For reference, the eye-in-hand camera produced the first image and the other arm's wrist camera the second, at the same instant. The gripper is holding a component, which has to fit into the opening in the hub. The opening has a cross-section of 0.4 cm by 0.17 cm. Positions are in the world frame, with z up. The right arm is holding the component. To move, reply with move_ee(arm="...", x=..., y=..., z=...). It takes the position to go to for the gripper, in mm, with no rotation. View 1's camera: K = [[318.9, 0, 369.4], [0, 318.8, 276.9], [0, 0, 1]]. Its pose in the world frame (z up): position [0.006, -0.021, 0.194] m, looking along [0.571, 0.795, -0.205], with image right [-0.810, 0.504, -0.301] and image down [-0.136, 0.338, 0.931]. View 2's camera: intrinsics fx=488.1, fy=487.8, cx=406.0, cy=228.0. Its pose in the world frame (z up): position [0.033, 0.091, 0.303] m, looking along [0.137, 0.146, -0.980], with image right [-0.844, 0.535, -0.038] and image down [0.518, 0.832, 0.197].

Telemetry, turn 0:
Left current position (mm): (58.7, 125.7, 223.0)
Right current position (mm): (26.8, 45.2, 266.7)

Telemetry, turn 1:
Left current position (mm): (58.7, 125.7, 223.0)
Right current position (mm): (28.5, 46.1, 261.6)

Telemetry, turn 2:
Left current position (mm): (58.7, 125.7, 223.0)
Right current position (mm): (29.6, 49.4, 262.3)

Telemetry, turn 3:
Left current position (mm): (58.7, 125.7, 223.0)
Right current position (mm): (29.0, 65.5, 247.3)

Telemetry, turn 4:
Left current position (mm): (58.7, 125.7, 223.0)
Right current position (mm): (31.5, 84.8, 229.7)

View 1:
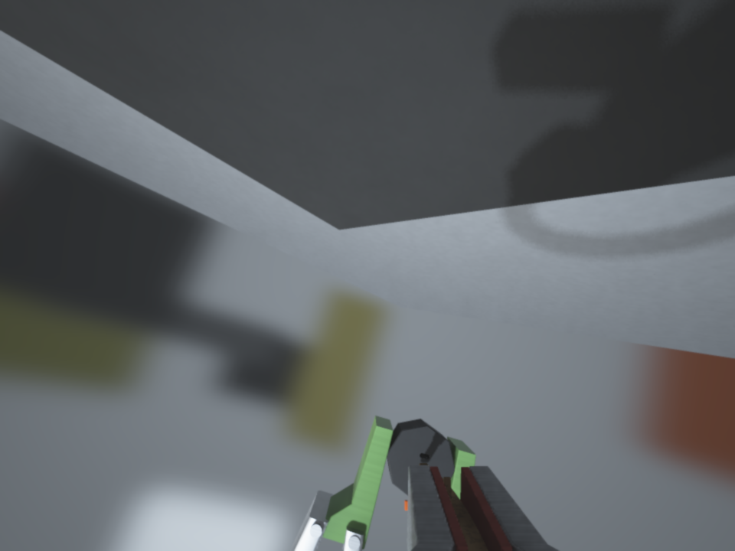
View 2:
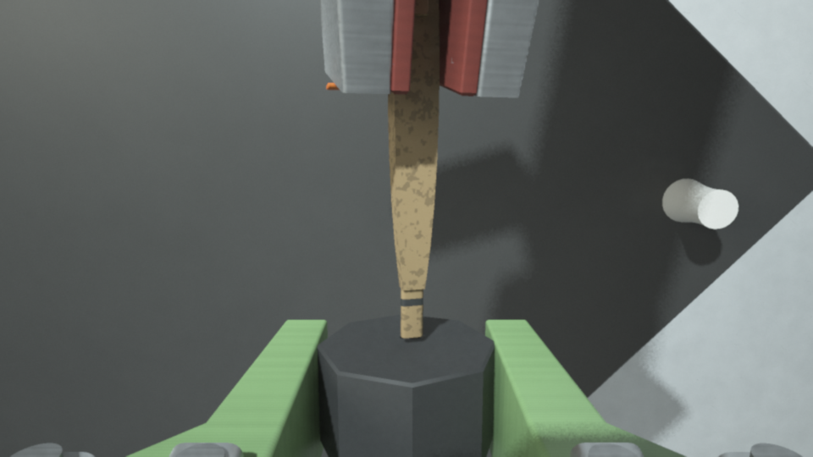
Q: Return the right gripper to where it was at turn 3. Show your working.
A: Now at (31.5, 84.8, 229.7)
Move by (-2.5, -19.3, 17.6)
x: 31.5 - 2.5 = 29.0
y: 84.8 - 19.3 = 65.5
z: 229.7 + 17.6 = 247.3
So: move_ee(arm="right", x=29.0, y=65.5, z=247.3)
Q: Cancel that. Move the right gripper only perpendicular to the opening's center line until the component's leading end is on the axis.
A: move_ee(arm="right", x=31.6, y=84.9, z=226.8)
